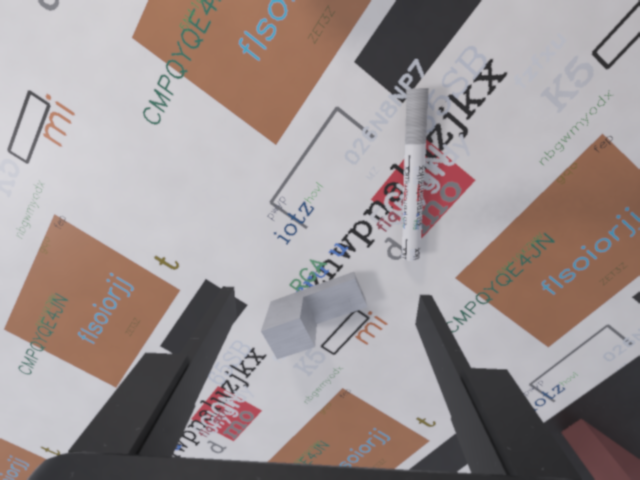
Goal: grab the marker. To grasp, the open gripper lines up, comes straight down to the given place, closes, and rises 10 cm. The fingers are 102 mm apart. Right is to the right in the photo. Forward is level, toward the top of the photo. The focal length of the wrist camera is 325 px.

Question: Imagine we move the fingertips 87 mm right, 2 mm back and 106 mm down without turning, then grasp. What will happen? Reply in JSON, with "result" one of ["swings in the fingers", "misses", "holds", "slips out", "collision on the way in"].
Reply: {"result": "misses"}

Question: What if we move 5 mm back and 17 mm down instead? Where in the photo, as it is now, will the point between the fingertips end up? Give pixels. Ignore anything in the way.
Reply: (326, 297)

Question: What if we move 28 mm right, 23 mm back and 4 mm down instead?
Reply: (373, 335)

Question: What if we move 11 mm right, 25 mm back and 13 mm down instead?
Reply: (343, 327)

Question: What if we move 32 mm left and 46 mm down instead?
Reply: (281, 267)

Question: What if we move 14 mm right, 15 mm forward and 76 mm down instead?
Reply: (346, 233)

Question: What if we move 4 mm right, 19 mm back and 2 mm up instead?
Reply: (332, 335)

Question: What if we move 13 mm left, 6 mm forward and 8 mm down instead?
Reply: (304, 287)

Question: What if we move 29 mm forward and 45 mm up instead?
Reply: (324, 304)
